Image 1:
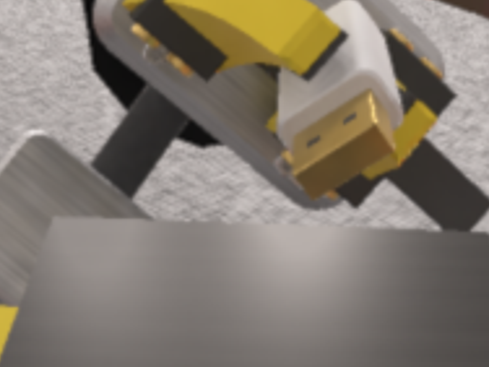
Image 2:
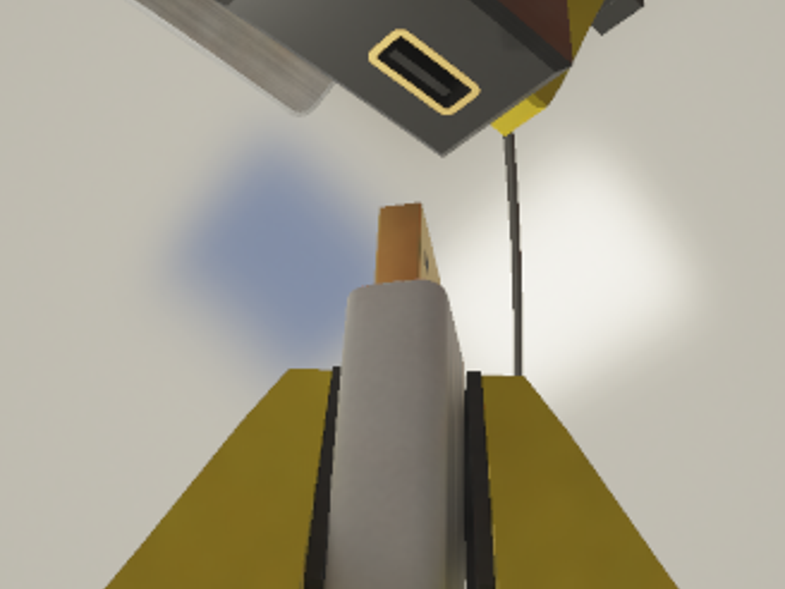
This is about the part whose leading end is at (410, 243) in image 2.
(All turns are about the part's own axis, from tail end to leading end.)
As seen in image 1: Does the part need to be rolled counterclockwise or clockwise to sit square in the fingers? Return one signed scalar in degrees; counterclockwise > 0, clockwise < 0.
12
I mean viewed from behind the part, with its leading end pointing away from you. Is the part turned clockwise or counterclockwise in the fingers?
Counterclockwise
